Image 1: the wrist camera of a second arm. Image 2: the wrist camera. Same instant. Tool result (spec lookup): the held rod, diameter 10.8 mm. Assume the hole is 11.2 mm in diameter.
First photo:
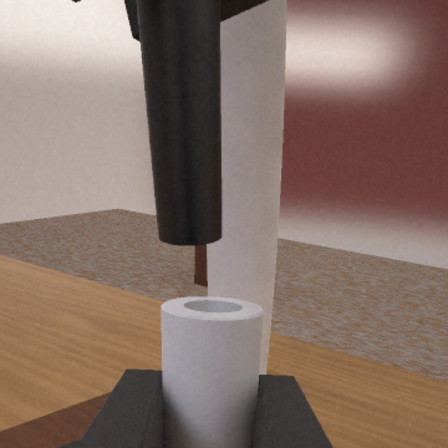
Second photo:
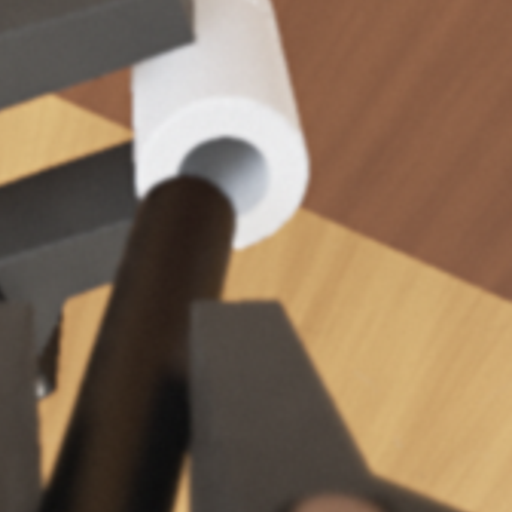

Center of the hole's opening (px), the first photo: (213, 306)
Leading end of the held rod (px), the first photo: (190, 236)
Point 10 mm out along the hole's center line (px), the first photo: (215, 248)
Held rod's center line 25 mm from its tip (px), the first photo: (180, 38)
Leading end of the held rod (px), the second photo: (187, 219)
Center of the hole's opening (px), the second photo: (222, 180)
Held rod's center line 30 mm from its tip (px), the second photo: (133, 415)
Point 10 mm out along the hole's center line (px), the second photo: (229, 230)
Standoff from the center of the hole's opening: 12.1 mm
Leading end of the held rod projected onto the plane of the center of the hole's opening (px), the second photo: (181, 158)
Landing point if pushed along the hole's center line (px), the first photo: (189, 308)
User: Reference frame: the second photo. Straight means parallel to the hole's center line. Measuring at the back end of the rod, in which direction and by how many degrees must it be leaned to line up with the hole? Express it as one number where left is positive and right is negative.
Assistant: -12.1°
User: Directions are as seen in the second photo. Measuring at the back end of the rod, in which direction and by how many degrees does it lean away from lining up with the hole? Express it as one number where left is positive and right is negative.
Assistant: +12.1°
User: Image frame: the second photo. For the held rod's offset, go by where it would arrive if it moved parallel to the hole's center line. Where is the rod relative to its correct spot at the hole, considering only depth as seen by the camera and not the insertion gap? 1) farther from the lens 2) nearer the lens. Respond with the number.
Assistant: 2
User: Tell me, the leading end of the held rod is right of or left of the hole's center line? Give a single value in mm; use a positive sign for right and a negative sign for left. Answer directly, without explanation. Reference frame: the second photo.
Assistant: -4.3
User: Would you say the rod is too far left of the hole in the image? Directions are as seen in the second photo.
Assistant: Yes
